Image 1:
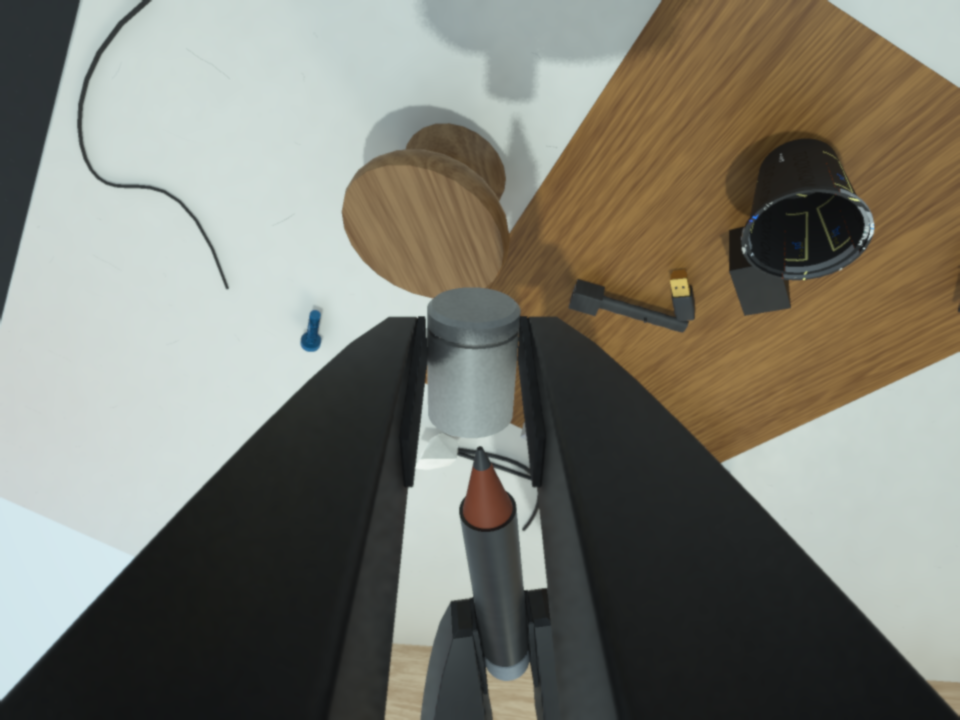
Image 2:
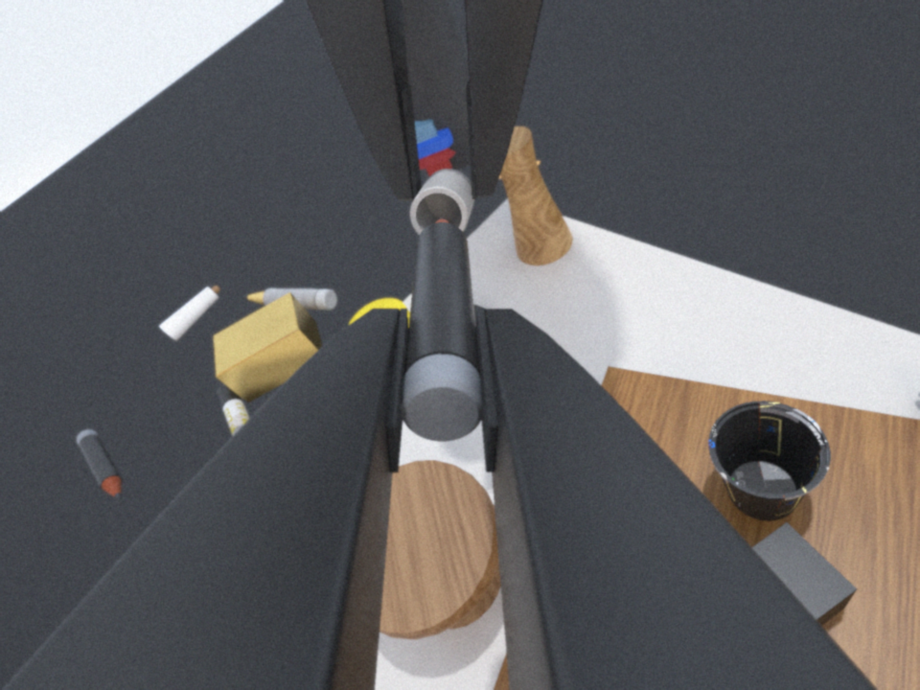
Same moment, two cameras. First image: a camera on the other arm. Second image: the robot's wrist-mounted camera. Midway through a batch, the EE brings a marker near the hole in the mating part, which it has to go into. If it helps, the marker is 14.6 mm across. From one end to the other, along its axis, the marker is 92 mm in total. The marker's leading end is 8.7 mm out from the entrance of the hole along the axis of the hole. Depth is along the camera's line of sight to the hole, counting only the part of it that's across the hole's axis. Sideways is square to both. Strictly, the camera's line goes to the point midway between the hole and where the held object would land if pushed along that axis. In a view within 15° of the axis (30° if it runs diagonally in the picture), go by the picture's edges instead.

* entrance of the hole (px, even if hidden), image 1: [470, 413]
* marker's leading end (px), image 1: [479, 448]
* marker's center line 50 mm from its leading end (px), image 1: [496, 579]
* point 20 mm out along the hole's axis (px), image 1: [467, 481]
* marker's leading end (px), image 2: [442, 219]
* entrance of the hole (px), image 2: [438, 216]
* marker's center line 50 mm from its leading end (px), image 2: [442, 298]
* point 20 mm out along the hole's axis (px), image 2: [429, 235]
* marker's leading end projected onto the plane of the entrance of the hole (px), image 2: [445, 211]
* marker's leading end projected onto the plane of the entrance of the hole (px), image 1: [481, 417]

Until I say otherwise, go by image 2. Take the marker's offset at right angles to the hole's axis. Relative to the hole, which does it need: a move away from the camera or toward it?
away

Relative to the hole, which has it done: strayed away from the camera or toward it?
toward

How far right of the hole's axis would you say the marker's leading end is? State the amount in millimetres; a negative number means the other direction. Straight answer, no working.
1.5

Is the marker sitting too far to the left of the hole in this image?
No

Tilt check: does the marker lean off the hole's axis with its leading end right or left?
left
